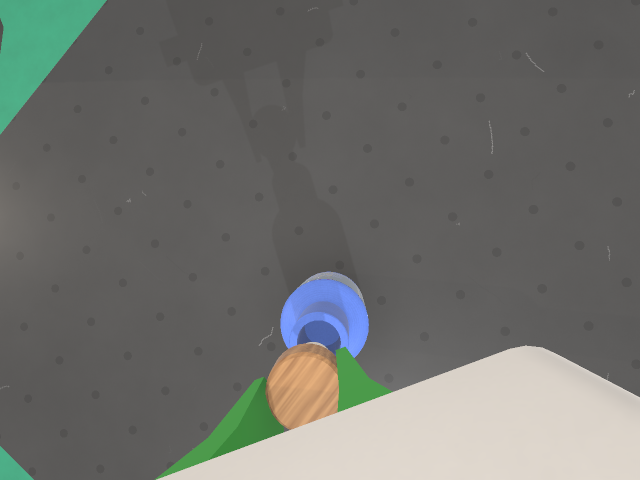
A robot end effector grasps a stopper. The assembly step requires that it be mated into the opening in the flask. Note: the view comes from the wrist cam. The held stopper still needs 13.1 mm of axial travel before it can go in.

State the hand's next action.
Move the stopper 3.7 mm toward the viewer. Then guide it straight in.
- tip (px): (313, 361)
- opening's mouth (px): (318, 342)
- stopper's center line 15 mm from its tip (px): (309, 375)
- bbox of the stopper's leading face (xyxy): [294, 341, 332, 380]
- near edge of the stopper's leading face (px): (318, 342)
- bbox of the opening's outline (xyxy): [297, 320, 340, 364]
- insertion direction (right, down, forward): [0.09, 0.03, 1.00]
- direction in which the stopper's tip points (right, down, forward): [0.08, 0.01, 1.00]
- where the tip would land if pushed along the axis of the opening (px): (316, 351)
